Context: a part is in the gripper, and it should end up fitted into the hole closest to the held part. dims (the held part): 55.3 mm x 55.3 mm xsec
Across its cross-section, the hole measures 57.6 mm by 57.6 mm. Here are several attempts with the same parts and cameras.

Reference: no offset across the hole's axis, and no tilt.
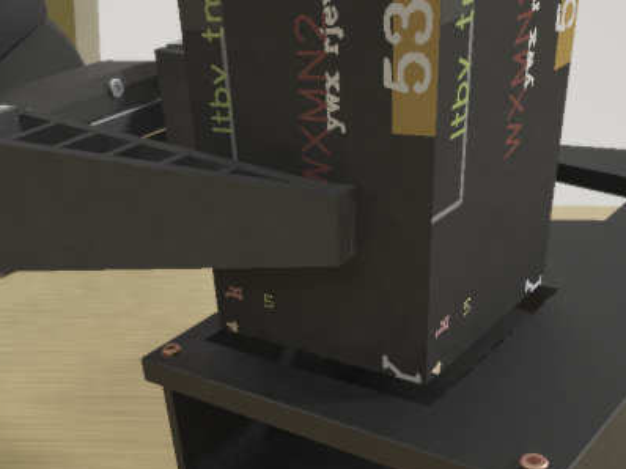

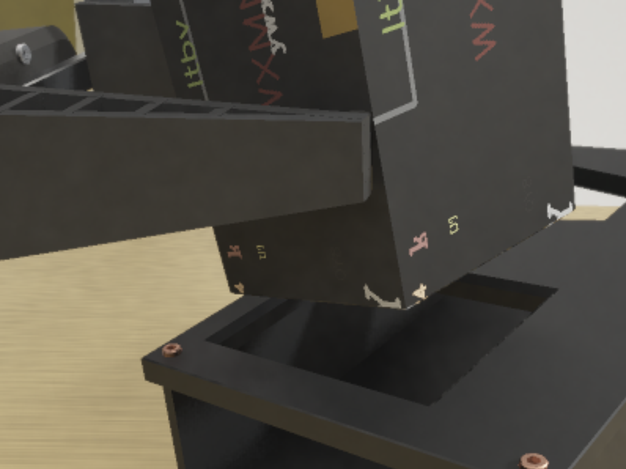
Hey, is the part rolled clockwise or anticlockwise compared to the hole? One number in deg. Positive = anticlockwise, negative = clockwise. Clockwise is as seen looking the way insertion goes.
-10

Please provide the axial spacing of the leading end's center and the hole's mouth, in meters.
0.0153

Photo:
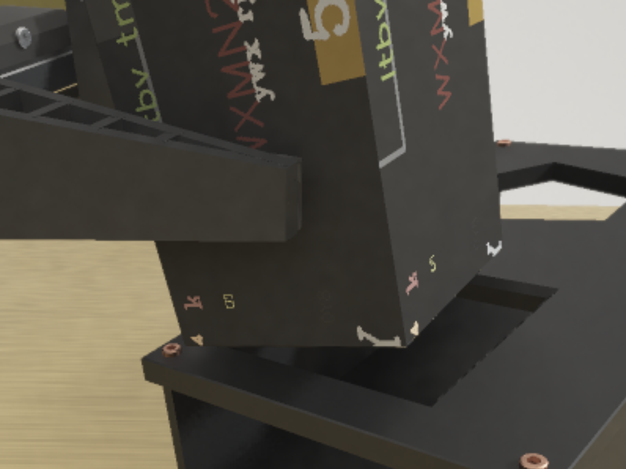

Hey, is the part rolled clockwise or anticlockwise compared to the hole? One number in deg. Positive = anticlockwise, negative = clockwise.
7

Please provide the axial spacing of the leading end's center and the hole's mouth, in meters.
0.0076
